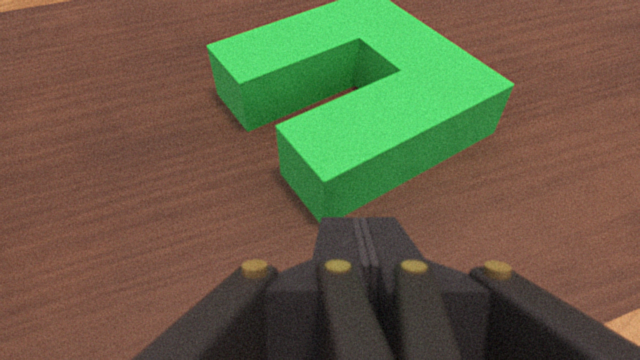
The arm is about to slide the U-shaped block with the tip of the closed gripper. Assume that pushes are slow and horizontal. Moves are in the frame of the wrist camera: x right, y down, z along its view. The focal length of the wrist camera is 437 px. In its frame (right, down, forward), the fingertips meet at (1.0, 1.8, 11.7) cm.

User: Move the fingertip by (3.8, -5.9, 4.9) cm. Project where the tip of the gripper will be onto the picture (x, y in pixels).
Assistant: (447, 72)

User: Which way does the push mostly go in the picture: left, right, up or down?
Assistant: up

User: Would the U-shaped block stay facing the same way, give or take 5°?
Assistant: No.

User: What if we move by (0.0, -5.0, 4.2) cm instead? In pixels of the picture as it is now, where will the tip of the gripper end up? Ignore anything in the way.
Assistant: (347, 91)

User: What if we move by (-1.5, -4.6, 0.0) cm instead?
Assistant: (300, 76)

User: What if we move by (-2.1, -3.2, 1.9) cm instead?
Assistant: (285, 136)

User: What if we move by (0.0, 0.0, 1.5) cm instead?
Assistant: (353, 240)

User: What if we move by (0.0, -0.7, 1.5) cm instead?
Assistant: (353, 216)

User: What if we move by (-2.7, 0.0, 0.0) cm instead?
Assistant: (258, 248)

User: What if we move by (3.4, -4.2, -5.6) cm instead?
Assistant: (636, 7)
